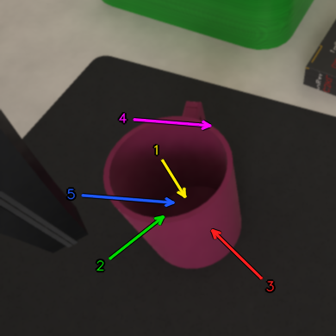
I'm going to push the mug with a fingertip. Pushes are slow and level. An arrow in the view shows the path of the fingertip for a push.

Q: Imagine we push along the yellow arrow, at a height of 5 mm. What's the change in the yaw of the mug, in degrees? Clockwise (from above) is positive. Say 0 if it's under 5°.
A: 0
